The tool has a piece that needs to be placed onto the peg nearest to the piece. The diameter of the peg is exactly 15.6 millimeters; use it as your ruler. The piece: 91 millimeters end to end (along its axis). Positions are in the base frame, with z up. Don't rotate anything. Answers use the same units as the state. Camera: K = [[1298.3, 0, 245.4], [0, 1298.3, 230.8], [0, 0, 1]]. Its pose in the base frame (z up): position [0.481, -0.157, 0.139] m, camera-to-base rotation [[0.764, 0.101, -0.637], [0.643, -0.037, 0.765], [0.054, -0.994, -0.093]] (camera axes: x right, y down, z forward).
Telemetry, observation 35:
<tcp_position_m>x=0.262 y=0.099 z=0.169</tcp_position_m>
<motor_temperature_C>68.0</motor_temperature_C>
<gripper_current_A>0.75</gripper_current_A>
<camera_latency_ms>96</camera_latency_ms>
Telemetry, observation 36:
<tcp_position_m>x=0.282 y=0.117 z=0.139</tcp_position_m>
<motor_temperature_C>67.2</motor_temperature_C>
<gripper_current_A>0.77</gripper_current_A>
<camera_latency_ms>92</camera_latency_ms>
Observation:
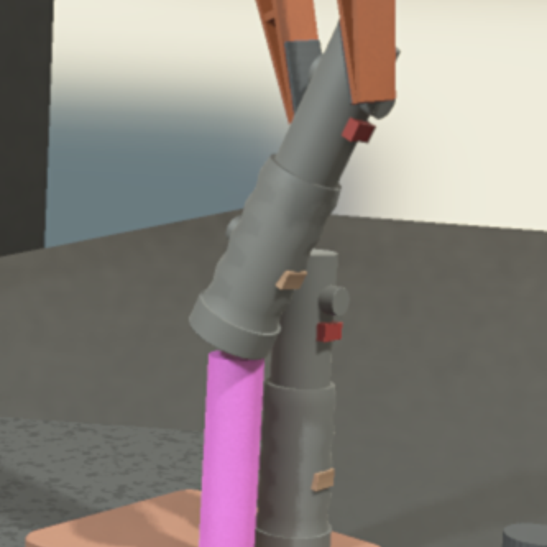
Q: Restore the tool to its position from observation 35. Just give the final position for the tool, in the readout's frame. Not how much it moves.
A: x=0.262 y=0.099 z=0.169
